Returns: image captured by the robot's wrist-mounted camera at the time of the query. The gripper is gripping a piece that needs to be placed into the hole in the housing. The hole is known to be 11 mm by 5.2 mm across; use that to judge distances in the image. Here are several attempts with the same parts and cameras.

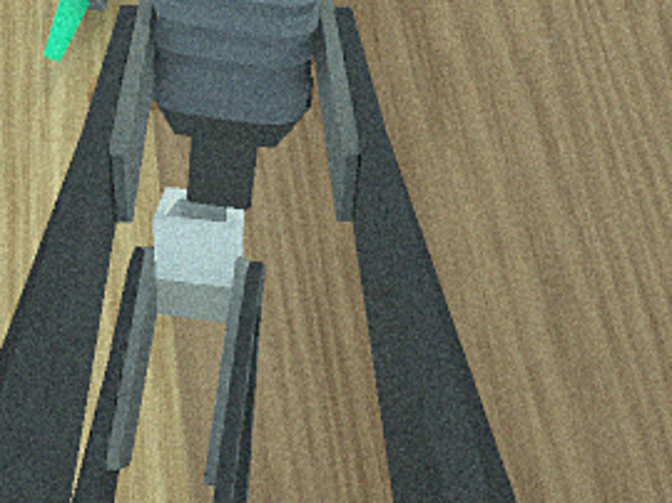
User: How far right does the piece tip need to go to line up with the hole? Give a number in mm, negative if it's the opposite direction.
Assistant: -4

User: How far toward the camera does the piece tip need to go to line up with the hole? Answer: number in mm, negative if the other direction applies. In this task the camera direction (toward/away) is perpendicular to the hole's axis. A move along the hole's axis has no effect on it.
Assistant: -11

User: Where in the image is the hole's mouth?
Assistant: (199, 207)

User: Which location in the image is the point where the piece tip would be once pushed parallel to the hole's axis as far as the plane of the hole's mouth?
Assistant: (219, 249)

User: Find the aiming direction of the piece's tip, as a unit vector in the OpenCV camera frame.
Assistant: [-0.12, 0.87, 0.48]

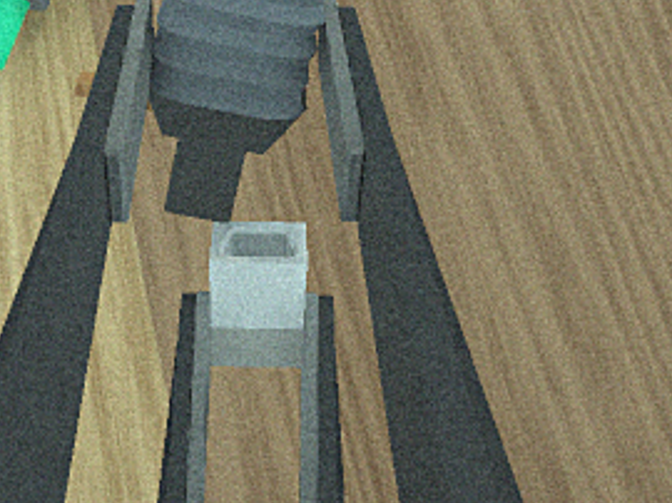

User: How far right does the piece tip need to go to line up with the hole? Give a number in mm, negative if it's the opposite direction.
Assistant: +10

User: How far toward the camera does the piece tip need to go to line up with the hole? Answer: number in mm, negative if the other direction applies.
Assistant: +5

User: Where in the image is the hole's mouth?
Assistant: (259, 241)

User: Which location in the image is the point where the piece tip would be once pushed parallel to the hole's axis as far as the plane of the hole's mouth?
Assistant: (197, 219)

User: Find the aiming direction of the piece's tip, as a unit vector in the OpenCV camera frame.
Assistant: [-0.22, 0.92, 0.33]

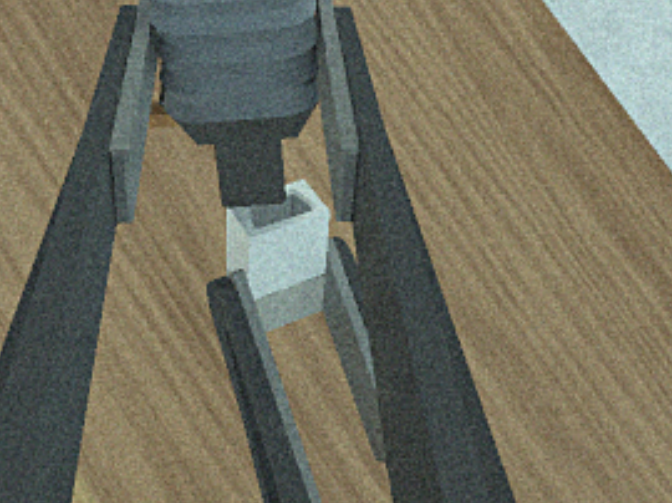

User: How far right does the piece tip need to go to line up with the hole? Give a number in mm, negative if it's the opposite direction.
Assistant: +4

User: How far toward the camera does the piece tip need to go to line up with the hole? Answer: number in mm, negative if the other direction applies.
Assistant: 0

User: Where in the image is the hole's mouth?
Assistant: (277, 207)

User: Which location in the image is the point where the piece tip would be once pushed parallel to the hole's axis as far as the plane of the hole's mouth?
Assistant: (253, 207)

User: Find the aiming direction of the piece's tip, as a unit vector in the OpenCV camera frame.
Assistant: [0.06, 0.87, 0.49]

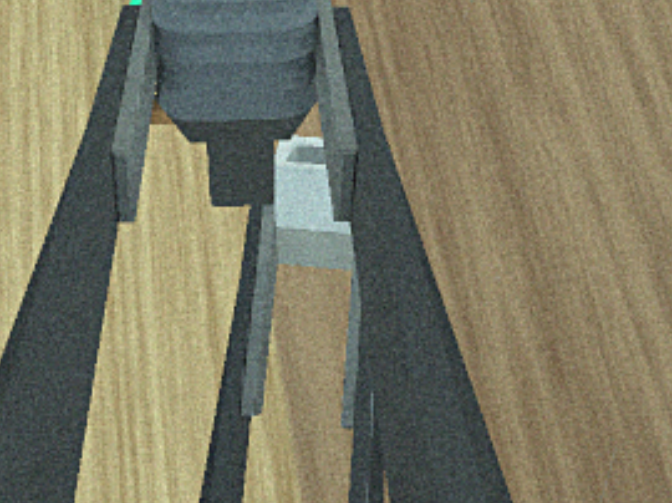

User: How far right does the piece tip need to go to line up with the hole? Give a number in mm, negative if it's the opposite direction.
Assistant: +13

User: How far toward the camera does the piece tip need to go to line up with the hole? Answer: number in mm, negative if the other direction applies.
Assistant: -13

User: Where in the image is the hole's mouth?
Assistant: (317, 152)

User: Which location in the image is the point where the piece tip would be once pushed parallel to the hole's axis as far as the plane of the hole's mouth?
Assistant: (243, 204)

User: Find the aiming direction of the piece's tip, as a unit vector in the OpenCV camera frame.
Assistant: [0.00, 0.87, 0.50]

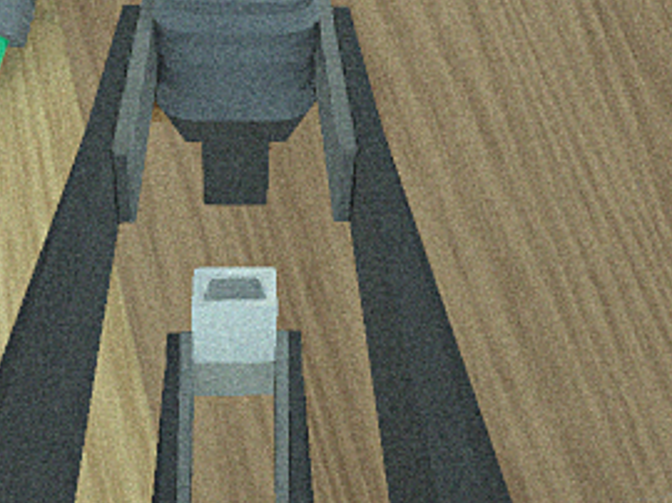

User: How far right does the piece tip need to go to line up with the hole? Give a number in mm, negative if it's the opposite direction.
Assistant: 0

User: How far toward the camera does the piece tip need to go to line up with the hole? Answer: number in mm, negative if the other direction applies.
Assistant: 0

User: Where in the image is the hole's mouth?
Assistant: (234, 286)

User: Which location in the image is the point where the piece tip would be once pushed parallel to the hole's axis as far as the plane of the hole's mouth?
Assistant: (234, 286)

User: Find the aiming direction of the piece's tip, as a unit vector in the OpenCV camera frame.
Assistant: [-0.04, 0.87, 0.50]

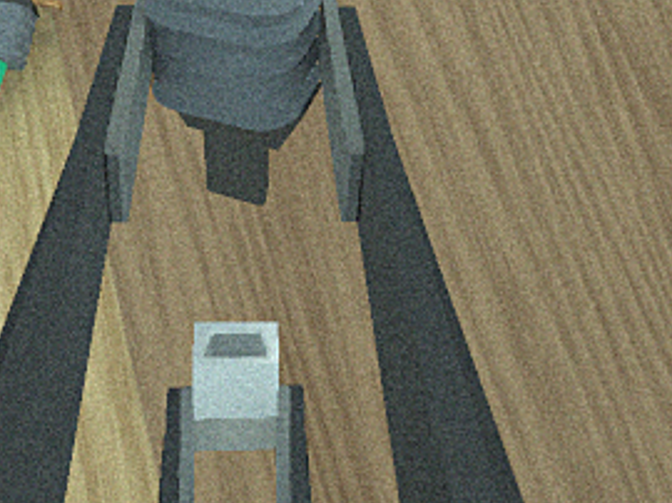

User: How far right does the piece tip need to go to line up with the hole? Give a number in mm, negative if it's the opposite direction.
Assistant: 0

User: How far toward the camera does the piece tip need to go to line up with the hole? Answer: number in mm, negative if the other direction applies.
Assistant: +8

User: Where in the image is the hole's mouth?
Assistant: (236, 343)

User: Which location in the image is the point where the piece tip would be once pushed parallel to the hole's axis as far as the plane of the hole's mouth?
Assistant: (238, 306)

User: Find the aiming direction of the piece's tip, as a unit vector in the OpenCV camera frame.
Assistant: [-0.01, 0.84, 0.55]

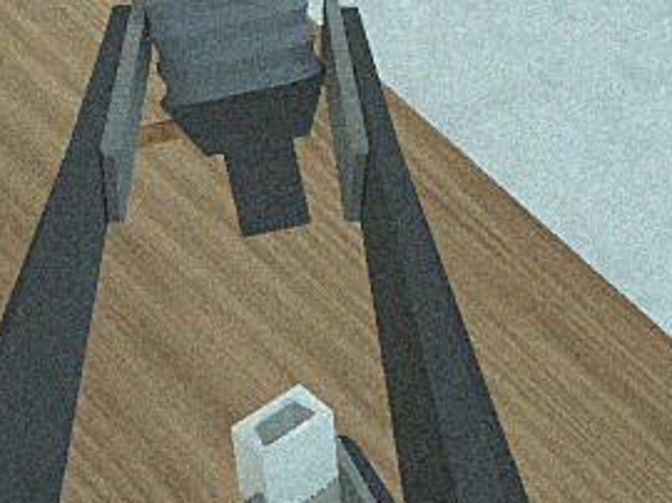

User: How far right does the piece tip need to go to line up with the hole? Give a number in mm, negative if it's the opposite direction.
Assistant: -3

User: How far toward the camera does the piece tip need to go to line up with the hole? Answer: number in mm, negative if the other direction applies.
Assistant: -3

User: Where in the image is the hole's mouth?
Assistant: (282, 419)

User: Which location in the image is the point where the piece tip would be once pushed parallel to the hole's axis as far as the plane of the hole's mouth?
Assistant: (298, 431)

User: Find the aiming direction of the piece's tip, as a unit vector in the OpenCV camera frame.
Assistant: [0.21, 0.97, 0.12]

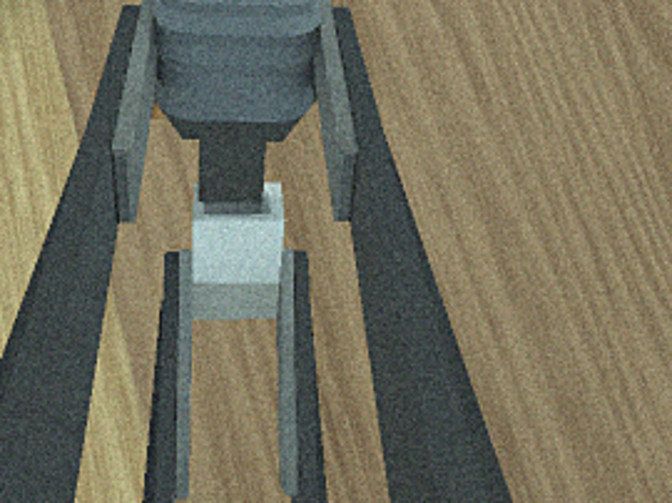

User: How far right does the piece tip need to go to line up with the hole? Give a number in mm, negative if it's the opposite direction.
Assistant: +1

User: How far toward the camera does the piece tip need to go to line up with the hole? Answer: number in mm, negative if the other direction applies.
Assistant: 0

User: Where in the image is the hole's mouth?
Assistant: (238, 201)

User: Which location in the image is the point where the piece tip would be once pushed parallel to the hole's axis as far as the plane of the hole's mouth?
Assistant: (230, 199)

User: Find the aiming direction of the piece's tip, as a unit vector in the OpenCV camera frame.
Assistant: [-0.06, 0.85, 0.52]
